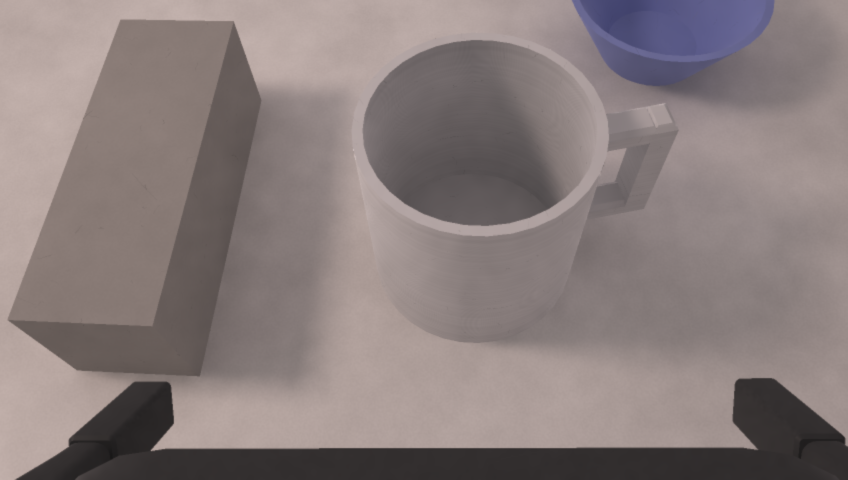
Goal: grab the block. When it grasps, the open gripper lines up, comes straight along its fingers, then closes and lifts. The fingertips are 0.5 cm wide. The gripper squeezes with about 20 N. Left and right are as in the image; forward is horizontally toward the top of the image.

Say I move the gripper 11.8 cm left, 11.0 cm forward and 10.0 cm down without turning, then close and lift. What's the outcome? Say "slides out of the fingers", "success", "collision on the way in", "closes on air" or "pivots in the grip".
success

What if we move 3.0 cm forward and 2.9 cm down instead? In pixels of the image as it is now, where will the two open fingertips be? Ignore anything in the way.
(241, 309) and (657, 305)
